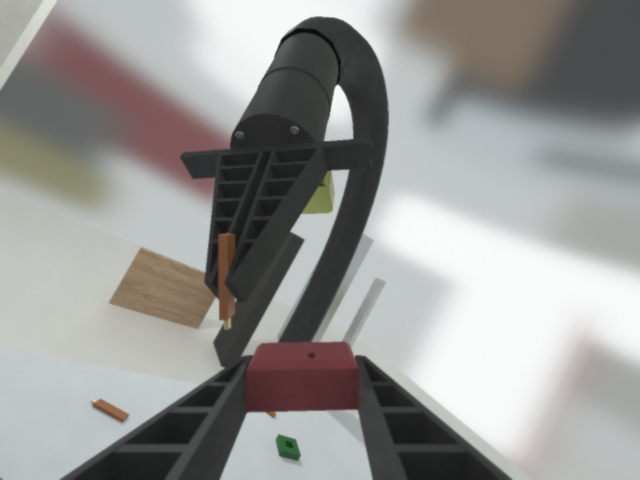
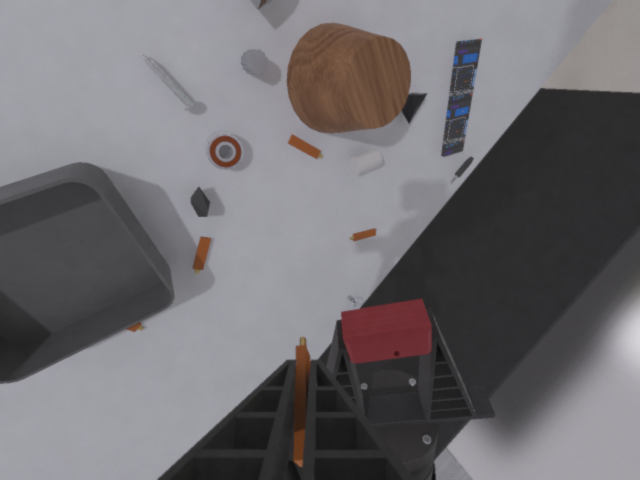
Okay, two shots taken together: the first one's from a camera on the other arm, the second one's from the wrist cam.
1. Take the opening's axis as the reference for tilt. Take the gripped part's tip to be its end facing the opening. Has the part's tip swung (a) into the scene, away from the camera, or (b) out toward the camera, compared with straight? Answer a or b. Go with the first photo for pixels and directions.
a

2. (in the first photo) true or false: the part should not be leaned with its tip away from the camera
true

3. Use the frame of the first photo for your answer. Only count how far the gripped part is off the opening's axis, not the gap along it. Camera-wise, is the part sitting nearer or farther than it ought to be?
farther

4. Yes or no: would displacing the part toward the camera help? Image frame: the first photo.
Yes

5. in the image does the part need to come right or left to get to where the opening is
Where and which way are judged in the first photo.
right

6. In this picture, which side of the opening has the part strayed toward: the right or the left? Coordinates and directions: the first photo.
It has strayed toward the left.

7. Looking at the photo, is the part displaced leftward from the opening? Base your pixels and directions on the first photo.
Yes
